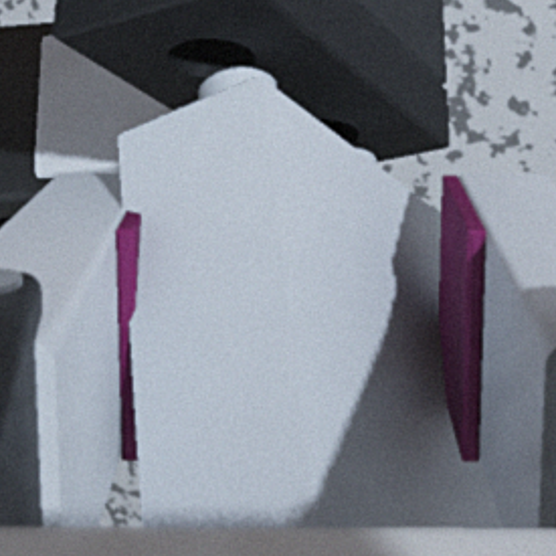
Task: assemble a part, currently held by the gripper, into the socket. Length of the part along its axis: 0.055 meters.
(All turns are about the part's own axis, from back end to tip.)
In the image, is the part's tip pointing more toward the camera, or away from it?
Away
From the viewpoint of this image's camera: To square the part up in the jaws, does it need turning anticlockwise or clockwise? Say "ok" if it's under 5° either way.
Clockwise
